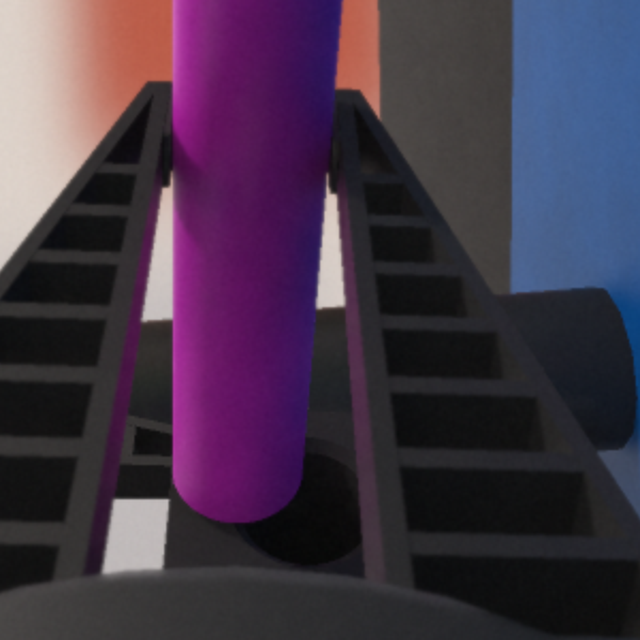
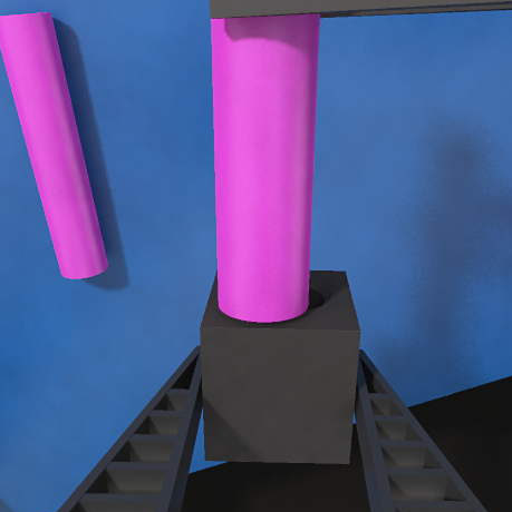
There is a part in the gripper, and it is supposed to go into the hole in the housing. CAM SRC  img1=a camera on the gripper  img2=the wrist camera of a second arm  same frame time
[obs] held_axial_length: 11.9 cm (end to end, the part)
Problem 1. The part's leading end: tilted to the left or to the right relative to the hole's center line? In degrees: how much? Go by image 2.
0 degrees
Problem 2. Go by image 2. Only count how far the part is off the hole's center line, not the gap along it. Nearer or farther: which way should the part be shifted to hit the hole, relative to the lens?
Farther
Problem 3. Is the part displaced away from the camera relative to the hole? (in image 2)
No
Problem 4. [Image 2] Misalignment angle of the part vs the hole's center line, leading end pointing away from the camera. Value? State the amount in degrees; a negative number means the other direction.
0
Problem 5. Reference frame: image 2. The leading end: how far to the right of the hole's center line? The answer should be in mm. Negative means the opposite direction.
-5.3
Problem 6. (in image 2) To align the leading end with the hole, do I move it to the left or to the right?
Right
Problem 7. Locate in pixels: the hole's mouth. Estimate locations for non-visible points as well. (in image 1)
[306, 498]
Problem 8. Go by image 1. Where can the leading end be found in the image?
[237, 467]
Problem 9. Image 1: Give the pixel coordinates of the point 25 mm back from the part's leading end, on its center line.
[241, 371]
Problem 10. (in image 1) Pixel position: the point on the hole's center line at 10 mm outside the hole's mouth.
[309, 462]
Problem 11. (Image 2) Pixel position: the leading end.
[263, 303]
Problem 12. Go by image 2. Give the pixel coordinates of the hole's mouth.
[282, 292]
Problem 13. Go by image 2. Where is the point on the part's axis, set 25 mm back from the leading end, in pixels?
[264, 212]
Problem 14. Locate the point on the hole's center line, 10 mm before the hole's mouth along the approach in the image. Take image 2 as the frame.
[283, 259]
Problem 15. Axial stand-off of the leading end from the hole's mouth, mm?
1.7 mm
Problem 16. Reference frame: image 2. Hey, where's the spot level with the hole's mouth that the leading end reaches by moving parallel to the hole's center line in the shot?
[263, 309]
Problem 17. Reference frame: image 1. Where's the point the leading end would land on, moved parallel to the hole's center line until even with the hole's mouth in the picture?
[237, 473]
